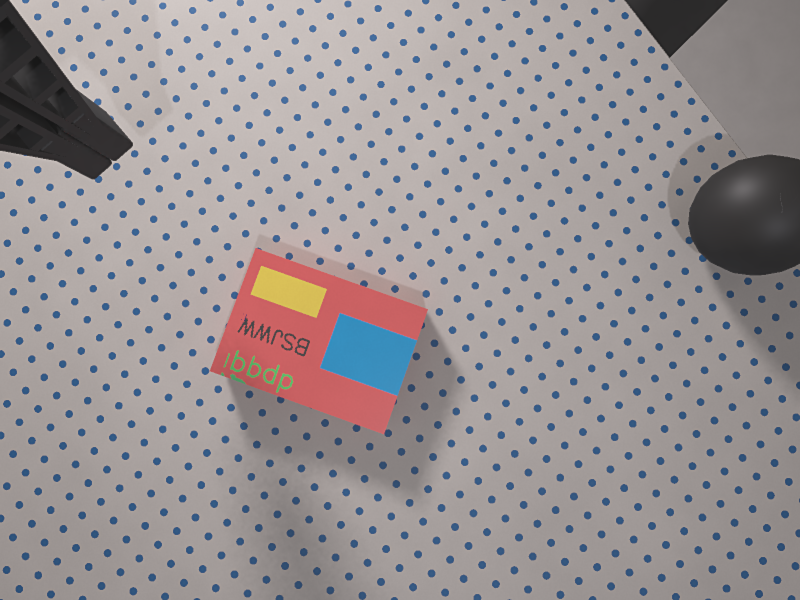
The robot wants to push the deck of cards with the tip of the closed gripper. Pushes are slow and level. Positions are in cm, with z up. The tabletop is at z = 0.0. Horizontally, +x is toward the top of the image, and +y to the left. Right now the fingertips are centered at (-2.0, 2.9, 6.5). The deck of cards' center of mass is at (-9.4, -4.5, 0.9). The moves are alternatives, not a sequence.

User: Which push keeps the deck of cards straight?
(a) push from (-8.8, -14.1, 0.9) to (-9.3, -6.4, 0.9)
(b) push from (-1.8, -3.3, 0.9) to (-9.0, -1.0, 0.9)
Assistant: (a)
